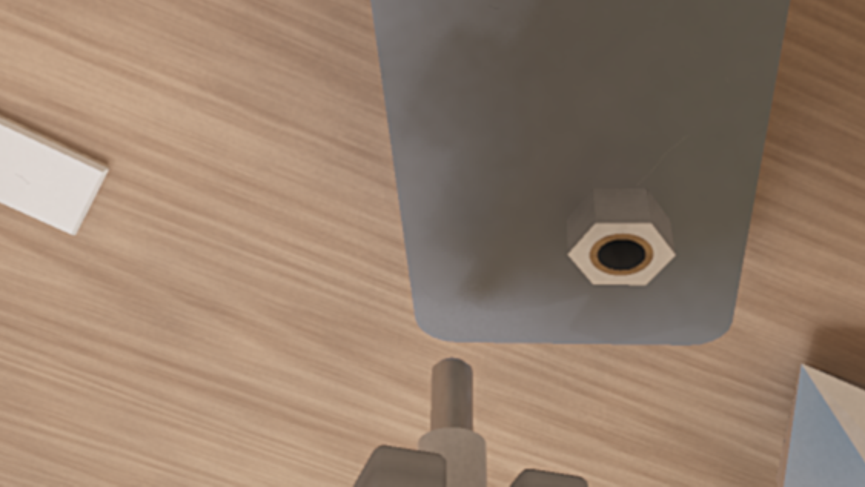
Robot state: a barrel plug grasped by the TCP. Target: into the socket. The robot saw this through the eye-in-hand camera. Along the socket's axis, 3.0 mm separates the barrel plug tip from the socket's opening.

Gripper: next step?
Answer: Tilt the barrel plug's back end 3 degrees left and 4 degrees towards the camera, pivoting on its tip. Shift the barrel plug 22 mm right and 19 mm towards the camera. Then push it straight in.
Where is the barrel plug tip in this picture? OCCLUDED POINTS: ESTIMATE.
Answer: (452,365)
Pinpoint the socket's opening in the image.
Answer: (621,254)
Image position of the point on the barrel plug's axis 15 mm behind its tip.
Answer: (451,476)
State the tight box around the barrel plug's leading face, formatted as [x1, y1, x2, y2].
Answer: [437, 357, 466, 373]
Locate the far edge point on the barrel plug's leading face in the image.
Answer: (452,373)
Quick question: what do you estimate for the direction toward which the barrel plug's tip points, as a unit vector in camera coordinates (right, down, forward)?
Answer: [0.00, -0.65, 0.76]
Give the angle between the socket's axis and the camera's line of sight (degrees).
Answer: 50 degrees
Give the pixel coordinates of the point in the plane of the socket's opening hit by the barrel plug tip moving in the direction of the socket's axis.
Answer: (453,346)
